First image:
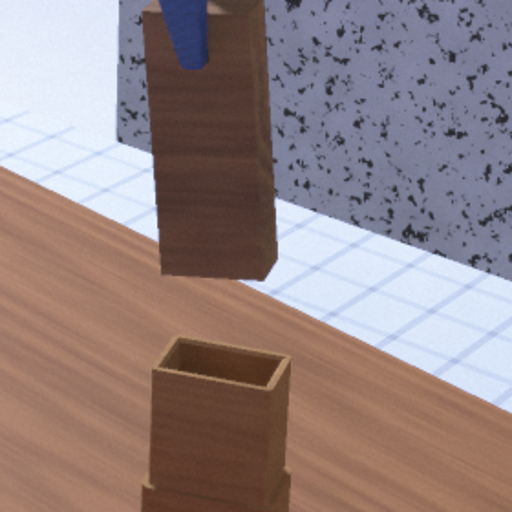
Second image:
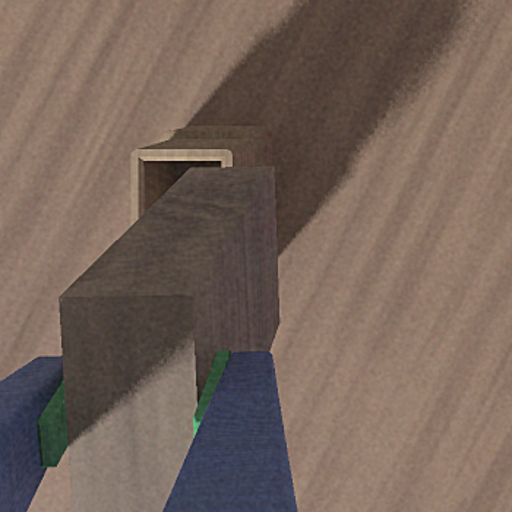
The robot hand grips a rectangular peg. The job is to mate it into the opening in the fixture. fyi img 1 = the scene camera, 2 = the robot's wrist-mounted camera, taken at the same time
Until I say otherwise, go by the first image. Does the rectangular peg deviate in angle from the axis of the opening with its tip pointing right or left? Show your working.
Tip at (220, 266)
50 mm back along its center line: (209, 94)
If it were straight, that would be at (227, 98)
The difference has a component of 18.9 px left
At about 3.78 px/mm, that's 18.9 / 3.78 = 5.0 mm
Its rear end leans asin(5.0 / 50) = 6° that way, so its tip points right
Answer: Right
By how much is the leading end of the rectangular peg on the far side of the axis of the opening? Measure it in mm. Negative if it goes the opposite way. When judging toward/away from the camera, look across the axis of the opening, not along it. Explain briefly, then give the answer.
The first image: tip at (220, 266), opening at (222, 361)
The second image: tip at (235, 245), opening at (182, 232)
Let g be the gap along the axis, d the offset away from the first image's camera, and s the offset to the right in the first image
s ≈ -1.8 mm
In the first image it looks 25.7 mm out along the axis: 0.87 g + 0.49 d = 25.7
In the second image it looks -6.0 mm out along the axis: 0.23 g + 0.91 d - 0.35 s = -6.0
Solving: g = 39.2 mm, d = -17.2 mm
Answer: -17.2
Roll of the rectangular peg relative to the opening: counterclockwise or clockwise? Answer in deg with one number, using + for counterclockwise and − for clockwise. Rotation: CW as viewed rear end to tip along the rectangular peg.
1
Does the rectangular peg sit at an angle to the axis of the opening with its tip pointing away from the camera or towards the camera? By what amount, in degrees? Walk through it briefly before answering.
Tip at (220, 266)
50 mm back along its center line: (209, 94)
If it were straight, that would be at (227, 98)
The difference has a component of 3.6 px away from the camera
At about 1.43 px/mm, that's 3.6 / 1.43 = 2.5 mm
Its rear end leans asin(2.5 / 50) = 3° that way, so its tip points towards the camera
Answer: 3° towards
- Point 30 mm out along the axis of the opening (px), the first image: (226, 268)
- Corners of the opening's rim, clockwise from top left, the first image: (180, 339), (281, 357), (265, 385), (162, 365)
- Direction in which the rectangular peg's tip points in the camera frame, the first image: [0.05, 0.94, 0.33]
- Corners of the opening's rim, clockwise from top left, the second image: (142, 161), (220, 160), (221, 303), (143, 303)
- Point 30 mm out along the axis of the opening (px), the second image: (152, 254)
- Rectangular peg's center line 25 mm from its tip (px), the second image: (210, 287)
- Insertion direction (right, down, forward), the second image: [-0.01, -0.02, 1.00]
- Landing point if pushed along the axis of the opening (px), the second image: (260, 217)
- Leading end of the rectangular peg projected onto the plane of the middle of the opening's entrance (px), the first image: (214, 391)
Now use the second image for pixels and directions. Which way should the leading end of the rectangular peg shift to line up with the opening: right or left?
Left
